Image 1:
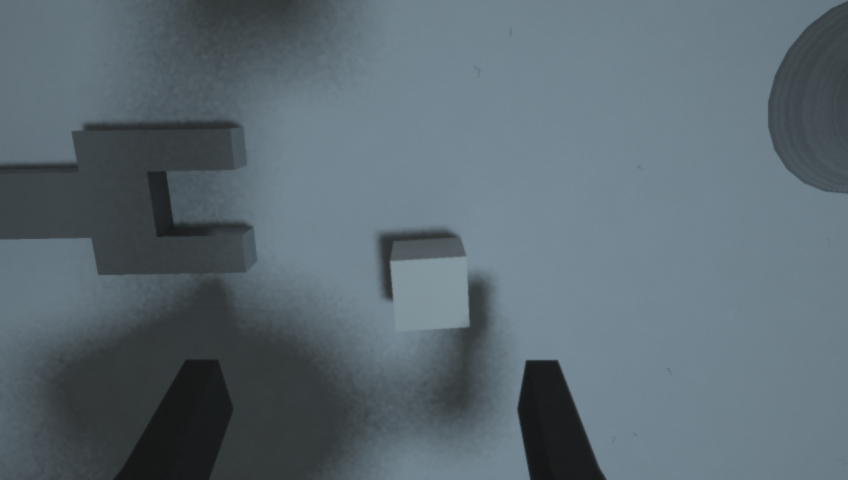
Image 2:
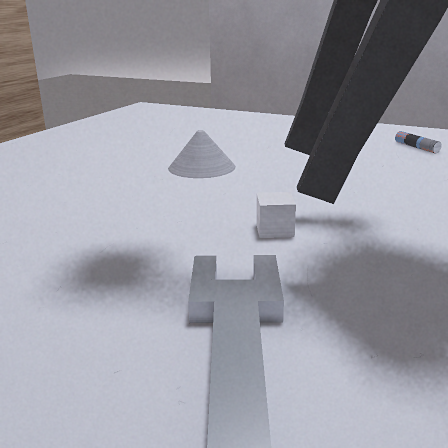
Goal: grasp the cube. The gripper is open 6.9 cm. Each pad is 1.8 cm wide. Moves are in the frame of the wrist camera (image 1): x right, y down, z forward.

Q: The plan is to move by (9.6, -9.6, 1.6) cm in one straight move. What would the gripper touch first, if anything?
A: The plastic cone
